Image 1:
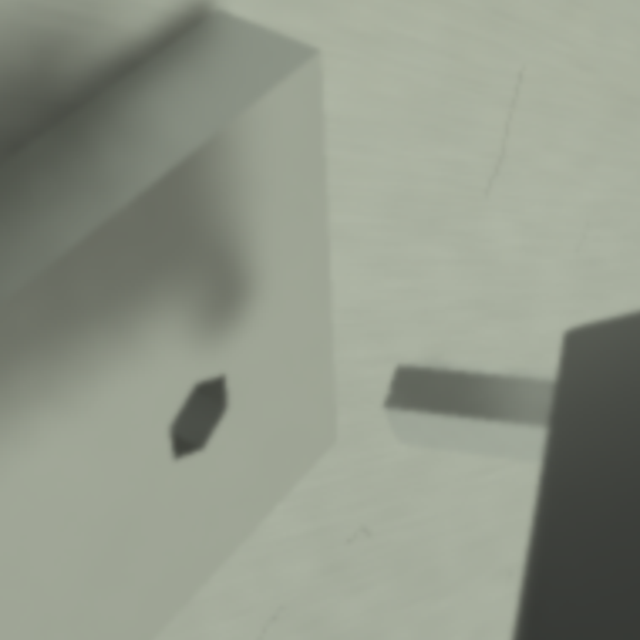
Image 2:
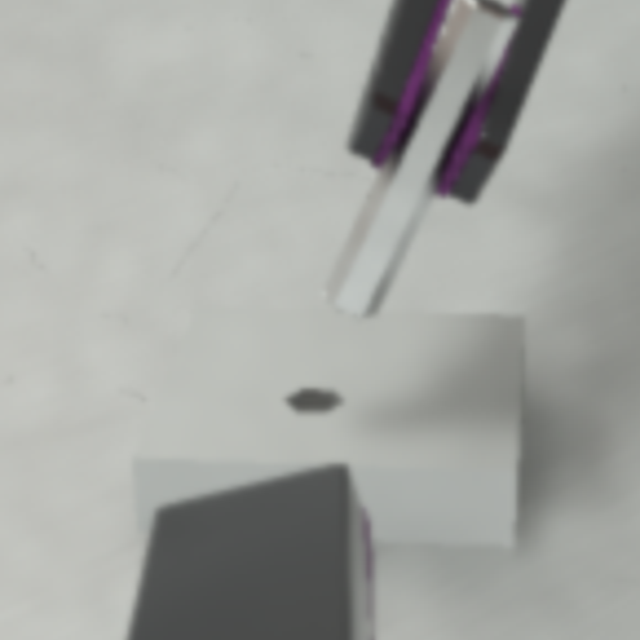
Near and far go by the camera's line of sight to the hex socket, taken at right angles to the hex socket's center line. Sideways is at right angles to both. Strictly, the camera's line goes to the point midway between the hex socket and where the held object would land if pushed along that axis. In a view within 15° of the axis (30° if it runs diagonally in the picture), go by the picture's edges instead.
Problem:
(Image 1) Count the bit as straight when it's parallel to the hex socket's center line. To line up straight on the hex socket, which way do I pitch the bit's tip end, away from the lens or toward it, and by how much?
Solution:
Toward the lens, 20°

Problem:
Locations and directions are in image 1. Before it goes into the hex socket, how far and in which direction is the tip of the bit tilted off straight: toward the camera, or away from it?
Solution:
20° away from the camera

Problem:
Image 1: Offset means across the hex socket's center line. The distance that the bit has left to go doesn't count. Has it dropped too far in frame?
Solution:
No

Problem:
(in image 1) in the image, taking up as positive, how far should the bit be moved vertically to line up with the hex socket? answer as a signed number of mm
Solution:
-9.6 mm

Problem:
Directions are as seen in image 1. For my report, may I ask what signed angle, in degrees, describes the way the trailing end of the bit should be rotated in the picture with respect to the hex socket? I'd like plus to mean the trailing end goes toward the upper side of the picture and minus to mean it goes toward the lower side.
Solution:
-14°

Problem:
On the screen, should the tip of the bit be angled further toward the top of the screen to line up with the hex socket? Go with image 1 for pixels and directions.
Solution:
Yes
